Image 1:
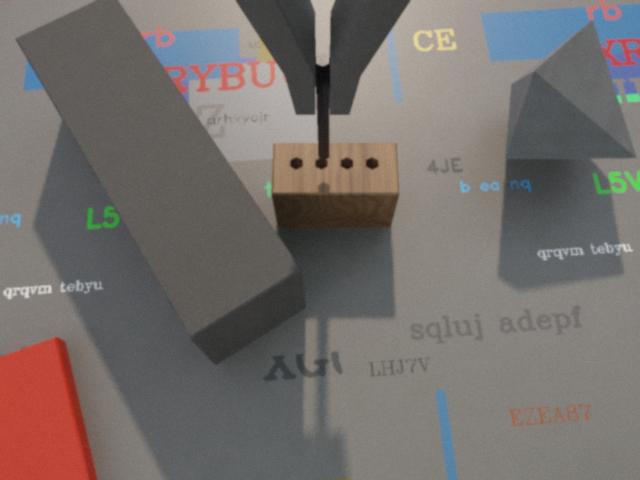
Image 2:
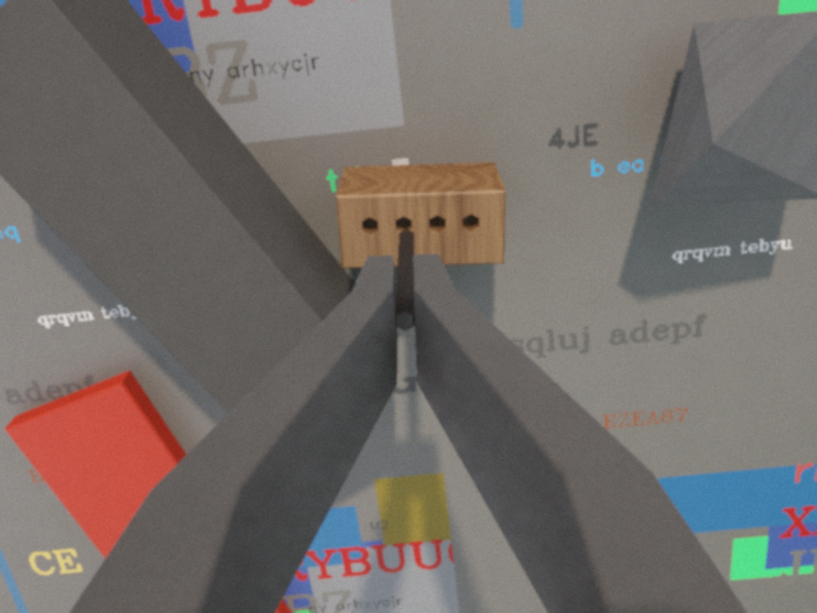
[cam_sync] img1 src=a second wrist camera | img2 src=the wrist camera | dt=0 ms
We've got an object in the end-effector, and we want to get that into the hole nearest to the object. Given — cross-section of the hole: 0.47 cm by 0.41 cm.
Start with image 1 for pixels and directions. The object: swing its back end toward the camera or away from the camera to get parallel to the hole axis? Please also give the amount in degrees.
0°
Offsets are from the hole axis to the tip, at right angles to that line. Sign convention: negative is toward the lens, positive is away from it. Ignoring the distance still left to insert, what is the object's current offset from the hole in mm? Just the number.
-0.6
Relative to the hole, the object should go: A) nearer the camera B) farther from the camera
B
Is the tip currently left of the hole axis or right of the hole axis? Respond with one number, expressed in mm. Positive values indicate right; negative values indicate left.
0.8
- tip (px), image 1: (323, 155)
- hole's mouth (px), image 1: (321, 163)
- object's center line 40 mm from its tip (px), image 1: (322, 80)
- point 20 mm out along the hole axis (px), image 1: (321, 131)
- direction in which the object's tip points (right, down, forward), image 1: [0.00, 0.37, 0.93]
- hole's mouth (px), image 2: (403, 225)
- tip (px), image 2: (406, 236)
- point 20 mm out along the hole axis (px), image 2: (403, 253)
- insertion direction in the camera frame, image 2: [-0.01, -0.42, 0.91]
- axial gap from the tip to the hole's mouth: 6.6 mm
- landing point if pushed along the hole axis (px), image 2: (406, 227)
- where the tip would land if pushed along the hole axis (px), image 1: (323, 165)
